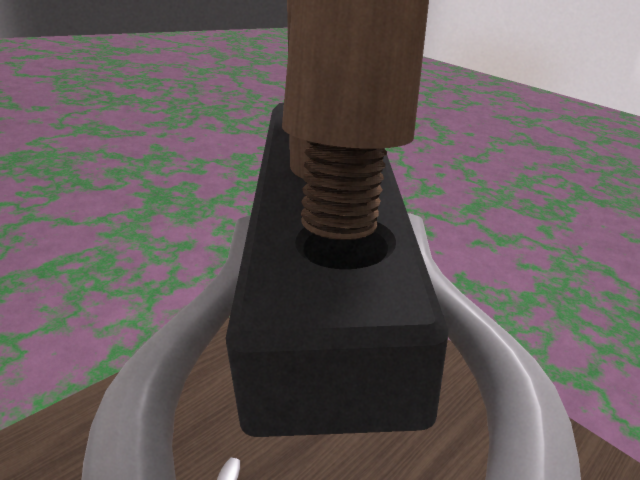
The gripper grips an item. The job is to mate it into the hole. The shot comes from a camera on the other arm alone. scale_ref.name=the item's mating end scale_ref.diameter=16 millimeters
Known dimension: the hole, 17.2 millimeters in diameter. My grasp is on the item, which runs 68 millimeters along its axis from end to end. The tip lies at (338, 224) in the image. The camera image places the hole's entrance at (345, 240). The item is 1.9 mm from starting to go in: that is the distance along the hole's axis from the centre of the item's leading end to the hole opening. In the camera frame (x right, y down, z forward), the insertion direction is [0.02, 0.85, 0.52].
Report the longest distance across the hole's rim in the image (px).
85 px

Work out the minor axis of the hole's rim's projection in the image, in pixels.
45 px

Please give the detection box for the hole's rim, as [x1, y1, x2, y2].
[303, 219, 388, 264]

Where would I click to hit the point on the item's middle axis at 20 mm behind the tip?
(348, 127)

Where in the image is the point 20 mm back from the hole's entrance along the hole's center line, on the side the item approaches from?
(345, 146)

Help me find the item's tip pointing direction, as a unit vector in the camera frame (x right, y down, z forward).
[-0.08, 0.91, 0.42]

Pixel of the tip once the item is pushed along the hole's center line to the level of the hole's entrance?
(338, 232)

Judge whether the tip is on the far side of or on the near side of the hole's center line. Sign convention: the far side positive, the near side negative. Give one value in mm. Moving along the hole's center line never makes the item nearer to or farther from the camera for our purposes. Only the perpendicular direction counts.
+3.1

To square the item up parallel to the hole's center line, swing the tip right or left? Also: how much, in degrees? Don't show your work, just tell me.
Right, 6°

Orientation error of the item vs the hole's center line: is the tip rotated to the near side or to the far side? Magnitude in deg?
Near side, 7°

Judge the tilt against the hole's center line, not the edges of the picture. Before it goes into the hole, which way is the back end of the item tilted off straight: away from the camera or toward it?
The back end is tilted 7° away from the camera.
